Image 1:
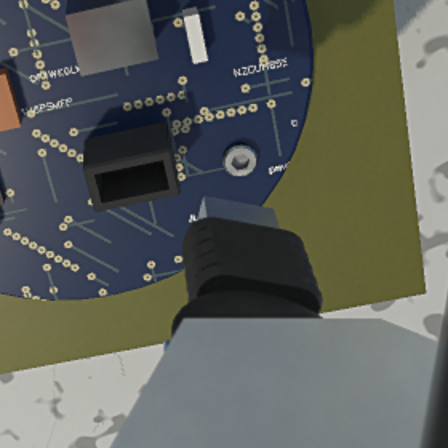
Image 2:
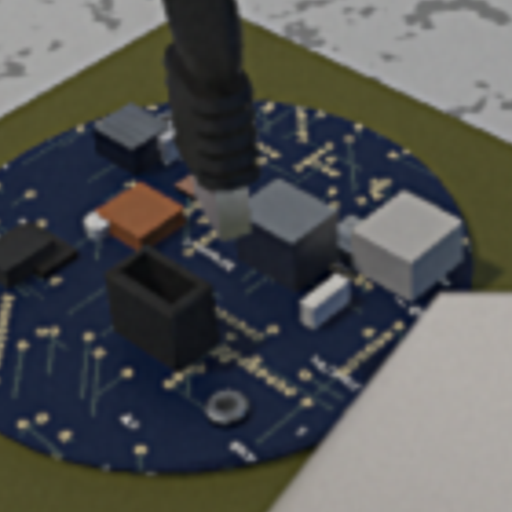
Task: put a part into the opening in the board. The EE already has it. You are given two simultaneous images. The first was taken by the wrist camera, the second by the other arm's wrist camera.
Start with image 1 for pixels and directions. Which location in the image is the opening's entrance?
[132, 182]
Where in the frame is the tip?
[234, 214]
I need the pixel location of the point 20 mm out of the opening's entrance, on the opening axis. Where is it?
[136, 254]
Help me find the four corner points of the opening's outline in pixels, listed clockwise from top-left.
[93, 174], [163, 160], [169, 189], [101, 203]
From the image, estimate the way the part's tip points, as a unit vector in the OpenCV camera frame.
[0.02, -0.41, 0.91]
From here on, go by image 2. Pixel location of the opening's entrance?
[158, 277]
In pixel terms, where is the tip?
[223, 216]
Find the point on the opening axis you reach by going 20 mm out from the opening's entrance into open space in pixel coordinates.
[140, 150]
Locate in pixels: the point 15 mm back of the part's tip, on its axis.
[211, 109]
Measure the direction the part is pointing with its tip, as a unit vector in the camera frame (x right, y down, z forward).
[0.06, 0.82, 0.57]
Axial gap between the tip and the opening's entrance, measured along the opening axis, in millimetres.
16.3 mm
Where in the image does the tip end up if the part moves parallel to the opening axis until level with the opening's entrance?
[233, 320]
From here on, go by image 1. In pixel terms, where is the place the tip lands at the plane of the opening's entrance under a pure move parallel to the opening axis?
[220, 159]
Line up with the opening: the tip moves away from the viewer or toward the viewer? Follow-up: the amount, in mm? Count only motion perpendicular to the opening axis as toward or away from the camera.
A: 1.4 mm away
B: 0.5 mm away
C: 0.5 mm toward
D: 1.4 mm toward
A
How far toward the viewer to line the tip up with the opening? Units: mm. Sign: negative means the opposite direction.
-1.4
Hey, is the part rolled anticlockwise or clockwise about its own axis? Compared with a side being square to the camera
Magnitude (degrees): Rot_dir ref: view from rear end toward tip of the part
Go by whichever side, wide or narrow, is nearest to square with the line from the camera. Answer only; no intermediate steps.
26° clockwise
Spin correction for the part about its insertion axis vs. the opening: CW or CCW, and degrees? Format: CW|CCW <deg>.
CCW 24
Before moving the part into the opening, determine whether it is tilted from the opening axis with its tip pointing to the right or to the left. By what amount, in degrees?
1° right
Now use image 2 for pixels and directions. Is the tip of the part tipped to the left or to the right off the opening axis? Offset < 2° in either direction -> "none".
none
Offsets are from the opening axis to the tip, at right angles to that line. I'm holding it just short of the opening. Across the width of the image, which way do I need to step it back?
To the left.
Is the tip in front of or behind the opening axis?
In front
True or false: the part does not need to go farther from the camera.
False
